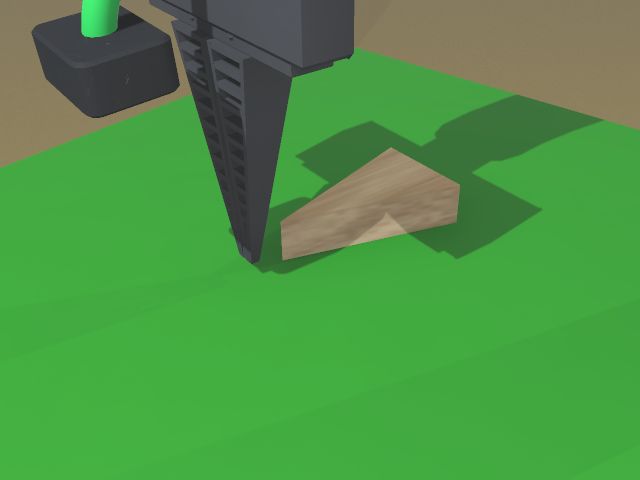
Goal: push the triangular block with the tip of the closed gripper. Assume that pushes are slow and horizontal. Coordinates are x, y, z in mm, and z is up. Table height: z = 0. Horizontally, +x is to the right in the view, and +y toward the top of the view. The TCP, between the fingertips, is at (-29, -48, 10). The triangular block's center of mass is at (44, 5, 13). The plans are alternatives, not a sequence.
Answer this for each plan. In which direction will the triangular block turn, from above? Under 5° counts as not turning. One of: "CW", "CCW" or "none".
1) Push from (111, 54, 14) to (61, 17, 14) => none
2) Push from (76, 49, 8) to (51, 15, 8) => none
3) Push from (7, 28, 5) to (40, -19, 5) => CCW
